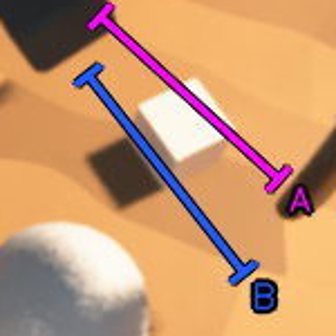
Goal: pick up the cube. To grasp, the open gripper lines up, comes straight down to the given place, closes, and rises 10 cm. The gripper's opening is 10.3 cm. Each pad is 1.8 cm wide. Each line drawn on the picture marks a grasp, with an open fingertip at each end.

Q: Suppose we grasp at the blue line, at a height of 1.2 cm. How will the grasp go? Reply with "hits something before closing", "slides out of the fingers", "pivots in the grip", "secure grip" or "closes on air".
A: secure grip
